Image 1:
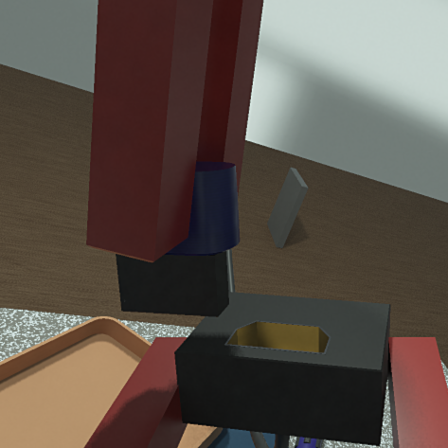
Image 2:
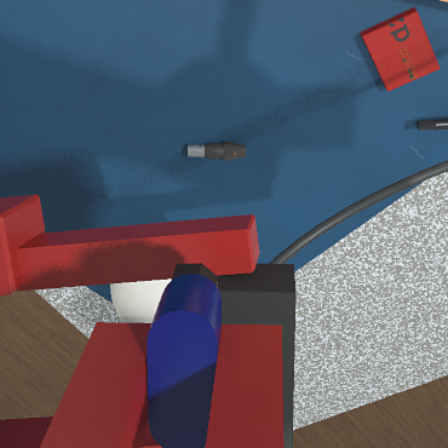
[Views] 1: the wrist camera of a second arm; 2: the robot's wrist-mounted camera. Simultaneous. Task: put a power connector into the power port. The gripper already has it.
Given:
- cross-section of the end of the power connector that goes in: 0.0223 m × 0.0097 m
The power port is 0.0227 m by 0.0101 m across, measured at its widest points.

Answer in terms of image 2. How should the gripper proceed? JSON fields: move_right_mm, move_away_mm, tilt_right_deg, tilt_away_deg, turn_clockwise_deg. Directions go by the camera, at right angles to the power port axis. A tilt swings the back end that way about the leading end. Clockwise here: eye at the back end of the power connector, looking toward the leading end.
{"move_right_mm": 9.4, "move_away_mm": 20.3, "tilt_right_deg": -2, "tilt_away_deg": 2, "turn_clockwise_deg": 1}
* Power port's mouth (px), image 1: (281, 335)
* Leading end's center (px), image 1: (180, 304)
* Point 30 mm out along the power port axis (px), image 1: (277, 215)
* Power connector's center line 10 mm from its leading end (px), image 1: (177, 262)
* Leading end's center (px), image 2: (197, 307)
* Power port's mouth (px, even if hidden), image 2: (222, 370)
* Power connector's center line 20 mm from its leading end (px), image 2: (189, 349)
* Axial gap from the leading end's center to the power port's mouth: 9 mm
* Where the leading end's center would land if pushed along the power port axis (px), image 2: (202, 290)
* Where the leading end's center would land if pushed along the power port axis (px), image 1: (183, 340)
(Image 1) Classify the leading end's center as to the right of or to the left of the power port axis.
Left
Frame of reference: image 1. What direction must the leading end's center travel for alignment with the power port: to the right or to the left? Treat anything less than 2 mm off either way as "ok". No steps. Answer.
Right
